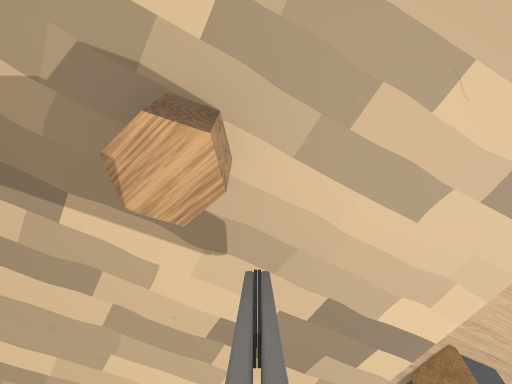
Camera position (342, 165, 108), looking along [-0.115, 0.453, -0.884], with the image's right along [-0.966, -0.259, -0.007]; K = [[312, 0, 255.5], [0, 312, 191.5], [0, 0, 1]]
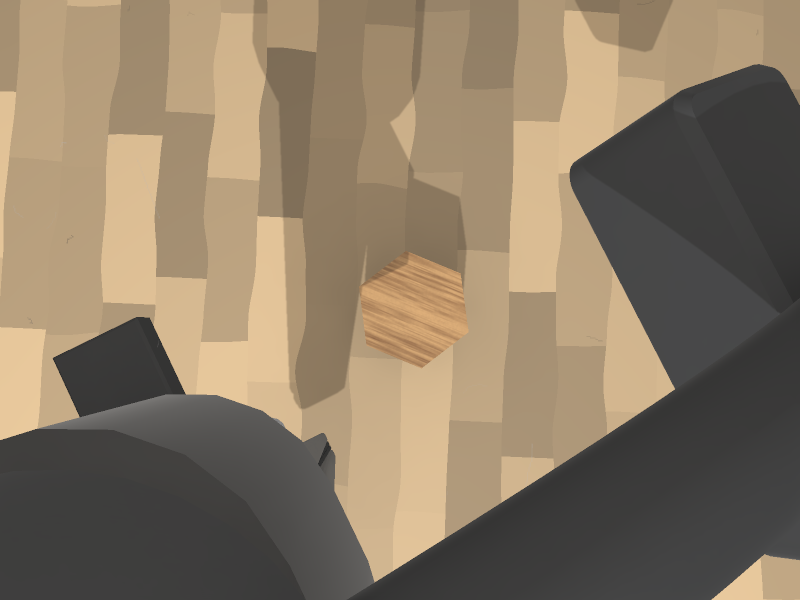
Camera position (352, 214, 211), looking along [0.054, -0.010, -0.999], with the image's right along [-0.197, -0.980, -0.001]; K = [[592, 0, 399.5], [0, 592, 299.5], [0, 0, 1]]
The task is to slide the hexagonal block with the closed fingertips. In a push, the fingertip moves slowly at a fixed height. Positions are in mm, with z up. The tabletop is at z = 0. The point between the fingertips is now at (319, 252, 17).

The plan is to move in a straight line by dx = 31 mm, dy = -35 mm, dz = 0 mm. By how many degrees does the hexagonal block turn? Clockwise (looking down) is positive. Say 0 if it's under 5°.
0

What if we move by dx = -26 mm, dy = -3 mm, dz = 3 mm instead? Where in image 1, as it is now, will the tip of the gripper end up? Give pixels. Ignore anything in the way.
(323, 298)

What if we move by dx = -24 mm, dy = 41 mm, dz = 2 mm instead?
(283, 364)

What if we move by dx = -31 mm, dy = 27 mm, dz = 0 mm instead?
(309, 343)
